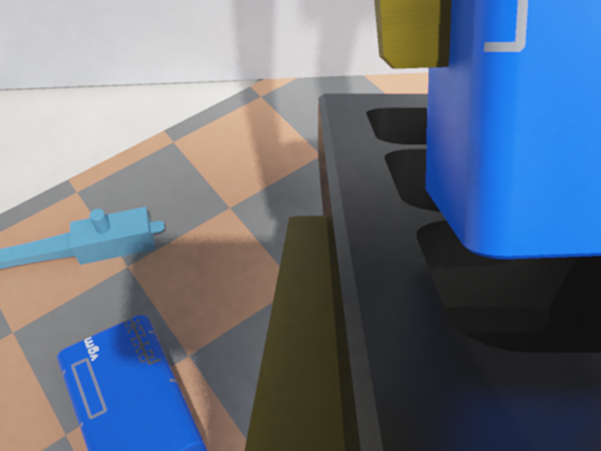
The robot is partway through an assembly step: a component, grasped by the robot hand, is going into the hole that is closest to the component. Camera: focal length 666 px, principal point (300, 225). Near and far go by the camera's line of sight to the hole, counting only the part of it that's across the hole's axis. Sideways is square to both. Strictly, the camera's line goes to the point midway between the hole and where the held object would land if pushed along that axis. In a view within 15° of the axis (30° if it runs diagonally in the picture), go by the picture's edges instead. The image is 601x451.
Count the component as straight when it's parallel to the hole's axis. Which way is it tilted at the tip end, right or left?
right

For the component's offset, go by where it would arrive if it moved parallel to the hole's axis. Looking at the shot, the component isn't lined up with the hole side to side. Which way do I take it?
Right

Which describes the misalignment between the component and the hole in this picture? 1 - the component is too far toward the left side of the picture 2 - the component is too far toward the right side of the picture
1

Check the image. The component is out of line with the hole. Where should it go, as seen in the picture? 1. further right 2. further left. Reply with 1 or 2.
1

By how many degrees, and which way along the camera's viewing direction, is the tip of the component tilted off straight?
3° toward the camera

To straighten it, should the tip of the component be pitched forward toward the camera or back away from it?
The tip should be pitched back away from the camera.
